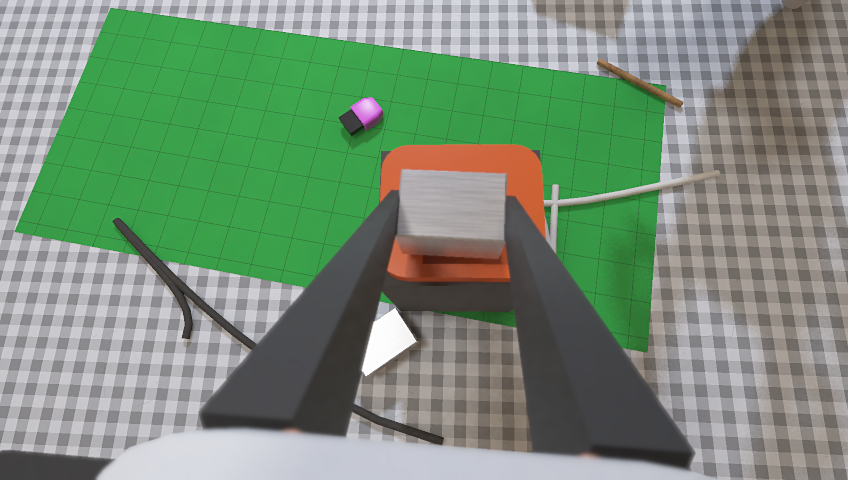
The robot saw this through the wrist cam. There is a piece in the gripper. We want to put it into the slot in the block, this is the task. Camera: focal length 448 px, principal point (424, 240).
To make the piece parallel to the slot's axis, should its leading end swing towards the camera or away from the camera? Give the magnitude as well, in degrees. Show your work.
Leading end at (451, 226)
20 mm back along its center line: (451, 209)
If it were straight, that would be at (452, 210)
The difference has a component of 1.4 px away from the camera
At about 2.63 px/mm, that's 1.4 / 2.63 = 0.5 mm
Its upper end leans asin(0.5 / 20) = 1° that way, so its leading end points towards the camera
Answer: Away, 1°

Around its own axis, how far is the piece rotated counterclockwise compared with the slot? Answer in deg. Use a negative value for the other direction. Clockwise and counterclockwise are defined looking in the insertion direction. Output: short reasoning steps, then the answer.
Across its leading end, its midline runs from (406, 224) to (497, 228)
Matched to the slot, that would run from (406, 226) to (497, 226)
So it's rolled about 3° clockwise
Answer: -3
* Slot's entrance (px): (469, 233)
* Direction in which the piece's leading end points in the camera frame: [0.06, 0.28, 0.96]
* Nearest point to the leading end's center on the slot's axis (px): (470, 227)
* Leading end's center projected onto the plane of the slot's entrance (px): (451, 231)
